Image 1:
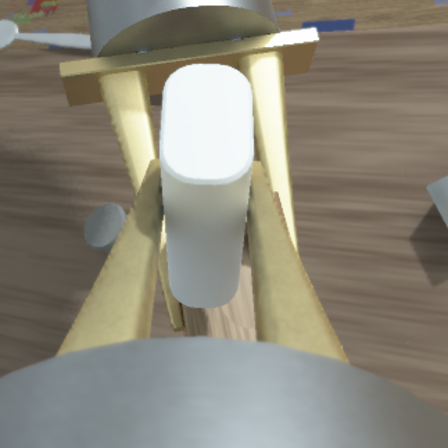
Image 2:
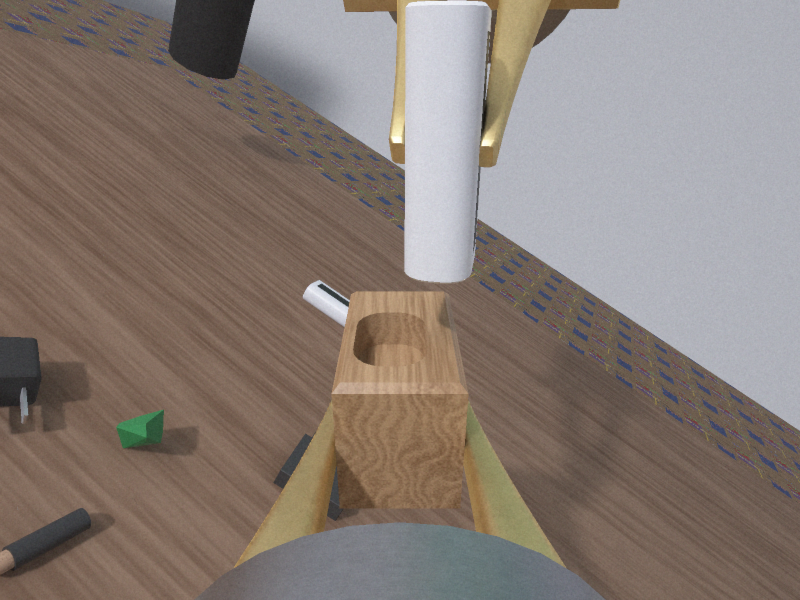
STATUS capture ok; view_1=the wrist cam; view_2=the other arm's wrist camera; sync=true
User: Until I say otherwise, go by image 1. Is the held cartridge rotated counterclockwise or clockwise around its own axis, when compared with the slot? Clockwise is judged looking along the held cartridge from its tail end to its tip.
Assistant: clockwise
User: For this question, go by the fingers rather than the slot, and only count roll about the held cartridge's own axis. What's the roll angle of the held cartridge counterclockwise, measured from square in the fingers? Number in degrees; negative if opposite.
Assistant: 0
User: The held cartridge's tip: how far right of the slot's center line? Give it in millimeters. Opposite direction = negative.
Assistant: -12.5
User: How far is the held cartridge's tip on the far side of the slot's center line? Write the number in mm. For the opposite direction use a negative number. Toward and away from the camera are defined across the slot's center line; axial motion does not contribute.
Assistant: -5.8
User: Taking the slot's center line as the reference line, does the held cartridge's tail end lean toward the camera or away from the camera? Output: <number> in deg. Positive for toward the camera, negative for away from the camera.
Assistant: 0
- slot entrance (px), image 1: [250, 272]
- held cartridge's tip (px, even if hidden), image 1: [204, 255]
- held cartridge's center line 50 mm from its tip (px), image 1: [206, 148]
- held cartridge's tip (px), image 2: [440, 264]
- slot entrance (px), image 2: [390, 336]
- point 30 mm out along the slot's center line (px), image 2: [389, 236]
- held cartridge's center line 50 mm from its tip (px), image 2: [448, 59]
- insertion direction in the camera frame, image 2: [0.00, 0.90, 0.44]
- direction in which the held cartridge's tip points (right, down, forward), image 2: [0.00, 0.90, 0.44]
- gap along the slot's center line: 21.4 mm
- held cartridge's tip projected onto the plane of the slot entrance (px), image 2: [438, 333]
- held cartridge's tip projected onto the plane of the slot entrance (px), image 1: [203, 288]
